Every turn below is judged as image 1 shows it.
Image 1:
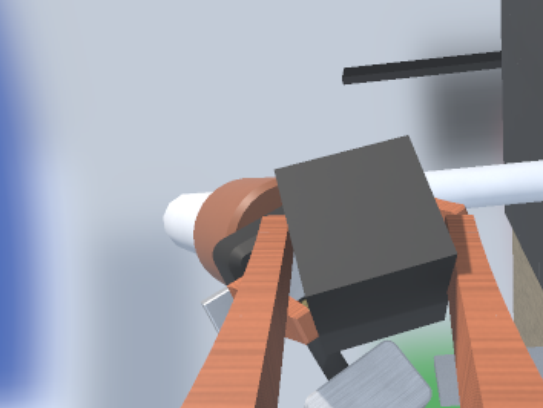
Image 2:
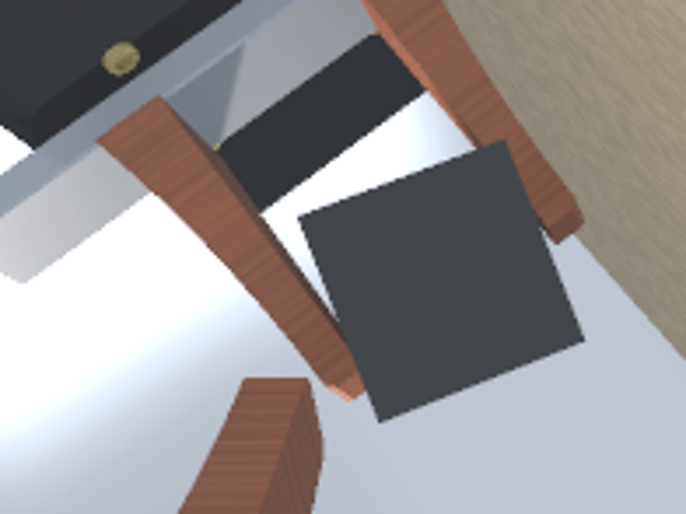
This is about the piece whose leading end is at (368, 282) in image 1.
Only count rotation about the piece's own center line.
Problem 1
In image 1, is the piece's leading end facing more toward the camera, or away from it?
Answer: Away
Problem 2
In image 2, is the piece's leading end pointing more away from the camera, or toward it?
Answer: Toward
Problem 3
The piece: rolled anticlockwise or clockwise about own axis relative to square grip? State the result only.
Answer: Anticlockwise
